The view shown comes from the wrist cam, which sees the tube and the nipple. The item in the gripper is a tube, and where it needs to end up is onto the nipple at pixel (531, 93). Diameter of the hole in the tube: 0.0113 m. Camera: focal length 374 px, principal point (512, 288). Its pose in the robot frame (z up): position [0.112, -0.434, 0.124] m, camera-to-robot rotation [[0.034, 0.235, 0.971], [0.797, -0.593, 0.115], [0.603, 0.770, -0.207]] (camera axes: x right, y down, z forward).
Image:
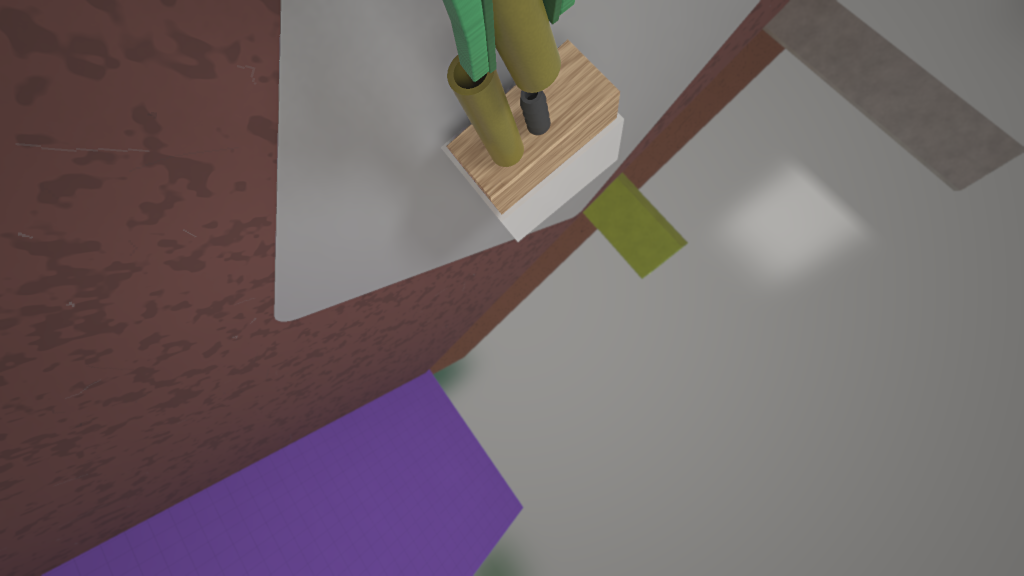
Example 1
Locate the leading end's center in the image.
(536, 68)
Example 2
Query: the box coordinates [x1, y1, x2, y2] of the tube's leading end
[513, 44, 561, 93]
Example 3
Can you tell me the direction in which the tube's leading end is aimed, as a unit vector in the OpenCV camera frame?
[0.32, 0.05, 0.95]
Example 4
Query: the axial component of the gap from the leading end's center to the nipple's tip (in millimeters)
27.9 mm
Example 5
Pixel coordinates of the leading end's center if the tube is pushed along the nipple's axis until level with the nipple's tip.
(546, 117)
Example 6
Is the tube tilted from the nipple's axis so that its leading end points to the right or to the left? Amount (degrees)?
right, 7 degrees
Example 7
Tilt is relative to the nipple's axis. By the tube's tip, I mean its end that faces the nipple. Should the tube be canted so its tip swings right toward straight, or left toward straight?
Left
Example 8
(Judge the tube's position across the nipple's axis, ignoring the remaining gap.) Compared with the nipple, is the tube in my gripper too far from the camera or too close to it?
It's too close to the camera.
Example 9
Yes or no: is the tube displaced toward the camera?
Yes
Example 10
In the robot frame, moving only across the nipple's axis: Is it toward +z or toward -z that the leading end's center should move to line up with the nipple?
-z
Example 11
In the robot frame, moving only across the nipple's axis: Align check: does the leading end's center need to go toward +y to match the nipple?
yes
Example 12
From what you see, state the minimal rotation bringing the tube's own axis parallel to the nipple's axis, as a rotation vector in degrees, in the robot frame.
[0, 2, -7]
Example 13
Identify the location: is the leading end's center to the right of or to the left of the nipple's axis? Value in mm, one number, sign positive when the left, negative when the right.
-3.7
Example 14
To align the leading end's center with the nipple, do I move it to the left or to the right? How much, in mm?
left, 3.7 mm
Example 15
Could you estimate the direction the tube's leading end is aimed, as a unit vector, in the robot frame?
[0.94, 0.34, 0.03]
